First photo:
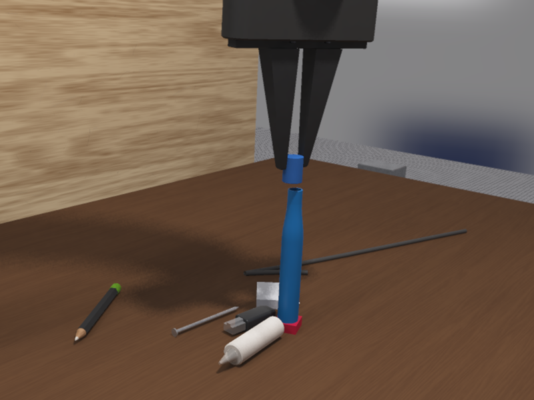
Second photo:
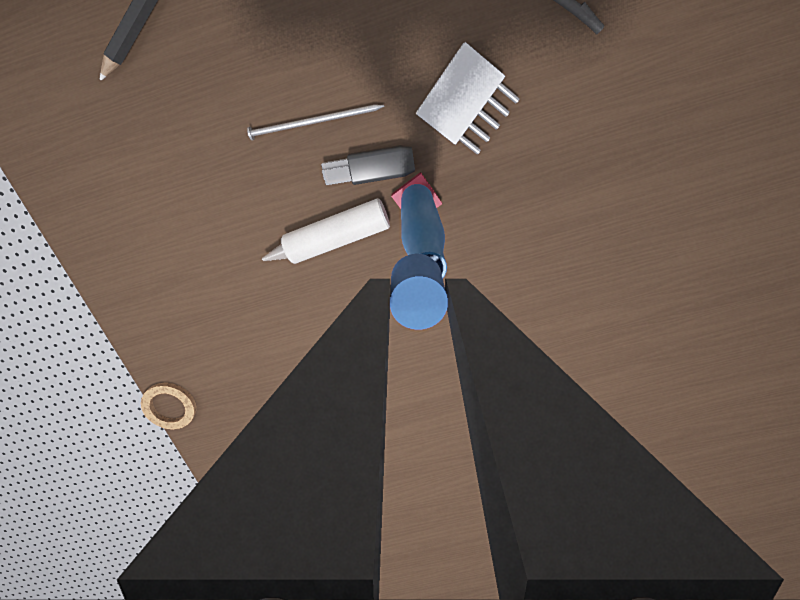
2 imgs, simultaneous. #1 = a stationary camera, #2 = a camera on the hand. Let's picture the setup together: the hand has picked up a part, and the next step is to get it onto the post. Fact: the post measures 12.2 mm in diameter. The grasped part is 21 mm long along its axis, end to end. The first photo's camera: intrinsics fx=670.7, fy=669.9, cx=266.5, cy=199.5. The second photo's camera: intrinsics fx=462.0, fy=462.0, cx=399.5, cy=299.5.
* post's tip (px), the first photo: [295, 189]
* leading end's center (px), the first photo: [292, 181]
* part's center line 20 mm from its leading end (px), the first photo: [293, 157]
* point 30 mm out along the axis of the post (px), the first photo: [297, 153]
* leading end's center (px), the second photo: [416, 277]
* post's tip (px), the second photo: [428, 268]
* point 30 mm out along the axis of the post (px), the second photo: [434, 304]
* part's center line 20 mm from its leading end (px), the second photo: [418, 302]
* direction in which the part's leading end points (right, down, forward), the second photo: [0.00, -0.40, 0.92]
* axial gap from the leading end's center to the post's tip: 0.72 cm
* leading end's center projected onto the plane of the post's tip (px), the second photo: [415, 270]
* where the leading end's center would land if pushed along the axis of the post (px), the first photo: [291, 190]

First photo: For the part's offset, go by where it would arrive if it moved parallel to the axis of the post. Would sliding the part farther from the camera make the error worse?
No

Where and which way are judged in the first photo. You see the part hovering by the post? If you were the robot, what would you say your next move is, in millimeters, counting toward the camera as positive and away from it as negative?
-3.2 mm

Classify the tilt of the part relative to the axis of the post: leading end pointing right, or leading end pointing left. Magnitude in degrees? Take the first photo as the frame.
0 degrees
